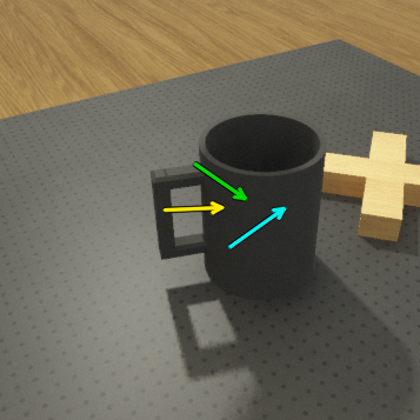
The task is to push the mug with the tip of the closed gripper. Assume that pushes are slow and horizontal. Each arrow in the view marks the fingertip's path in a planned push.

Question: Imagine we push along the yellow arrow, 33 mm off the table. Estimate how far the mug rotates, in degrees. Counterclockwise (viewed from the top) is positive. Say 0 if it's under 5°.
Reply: -12

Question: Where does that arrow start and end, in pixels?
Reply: From (165, 210) to (221, 207)
